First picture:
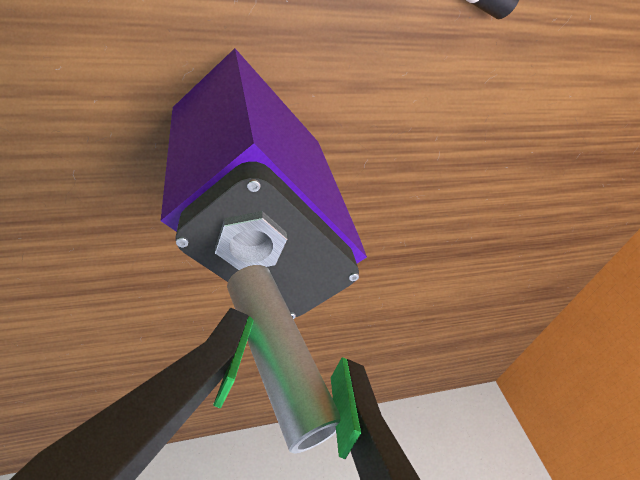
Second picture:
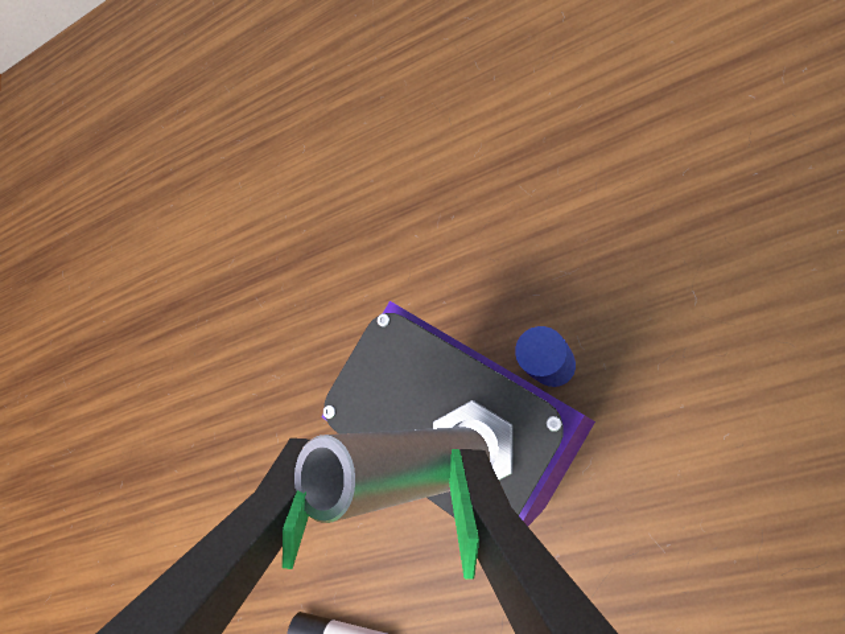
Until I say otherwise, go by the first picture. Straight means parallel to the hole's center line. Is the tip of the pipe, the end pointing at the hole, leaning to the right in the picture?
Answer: No

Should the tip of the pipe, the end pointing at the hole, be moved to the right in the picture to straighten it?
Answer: Yes

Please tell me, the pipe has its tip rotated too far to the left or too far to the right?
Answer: Too far to the left.

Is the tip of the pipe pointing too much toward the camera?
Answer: Yes

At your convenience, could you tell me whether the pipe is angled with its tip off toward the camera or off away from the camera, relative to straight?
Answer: Toward

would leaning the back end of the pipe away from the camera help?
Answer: no

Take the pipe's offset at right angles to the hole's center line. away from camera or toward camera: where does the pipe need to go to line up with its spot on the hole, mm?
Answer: away from camera, 1.3 mm

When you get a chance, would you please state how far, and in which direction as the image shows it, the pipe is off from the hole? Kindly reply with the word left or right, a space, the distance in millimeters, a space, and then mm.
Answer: left 1.3 mm

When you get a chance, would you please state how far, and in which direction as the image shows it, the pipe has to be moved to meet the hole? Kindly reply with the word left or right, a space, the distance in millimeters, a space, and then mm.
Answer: right 1.3 mm
